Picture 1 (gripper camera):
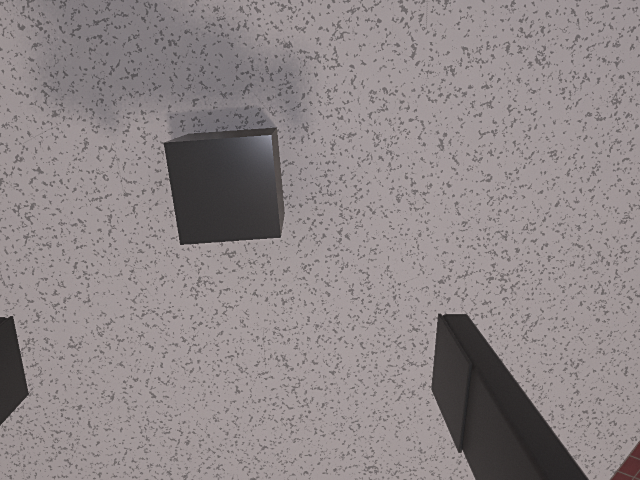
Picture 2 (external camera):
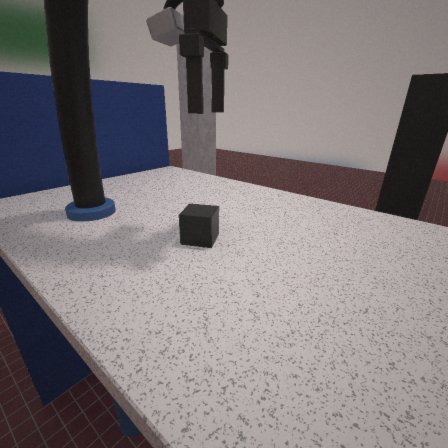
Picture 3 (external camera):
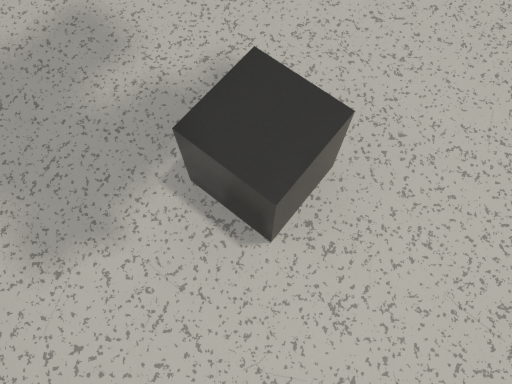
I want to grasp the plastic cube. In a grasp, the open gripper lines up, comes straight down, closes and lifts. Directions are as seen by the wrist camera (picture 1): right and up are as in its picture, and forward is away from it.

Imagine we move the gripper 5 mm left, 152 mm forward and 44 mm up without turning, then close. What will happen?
A finger hits the plastic cube on the way in.

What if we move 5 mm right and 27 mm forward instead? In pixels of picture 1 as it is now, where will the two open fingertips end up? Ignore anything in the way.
(102, 331) and (428, 329)

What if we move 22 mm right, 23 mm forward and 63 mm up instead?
(161, 94) and (496, 97)

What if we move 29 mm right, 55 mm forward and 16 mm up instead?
(213, 267) and (479, 266)

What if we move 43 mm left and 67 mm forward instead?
(19, 309) and (270, 308)
